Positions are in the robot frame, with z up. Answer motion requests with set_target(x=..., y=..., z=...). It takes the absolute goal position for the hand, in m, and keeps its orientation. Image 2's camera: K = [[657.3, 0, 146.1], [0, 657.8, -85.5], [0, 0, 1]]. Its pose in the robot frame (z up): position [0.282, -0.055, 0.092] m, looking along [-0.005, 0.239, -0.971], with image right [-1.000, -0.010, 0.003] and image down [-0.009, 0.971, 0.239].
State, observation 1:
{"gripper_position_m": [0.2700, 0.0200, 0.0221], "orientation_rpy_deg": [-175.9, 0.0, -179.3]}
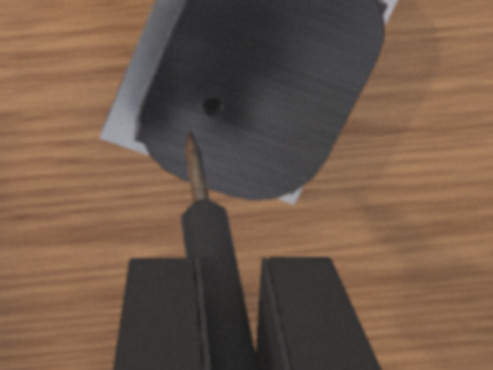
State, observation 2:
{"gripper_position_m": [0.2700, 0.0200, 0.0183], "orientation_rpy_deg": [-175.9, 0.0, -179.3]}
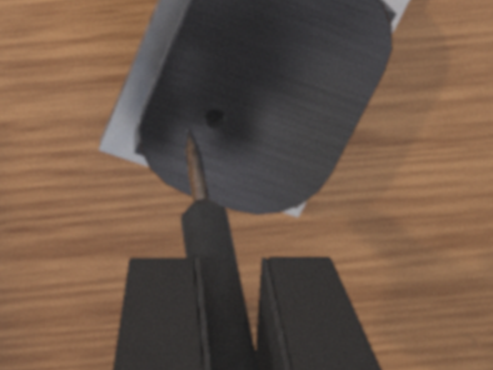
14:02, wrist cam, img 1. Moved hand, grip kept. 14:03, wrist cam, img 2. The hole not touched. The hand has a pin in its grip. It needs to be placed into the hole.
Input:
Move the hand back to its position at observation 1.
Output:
set_target(x=0.2700, y=0.0200, z=0.0221)
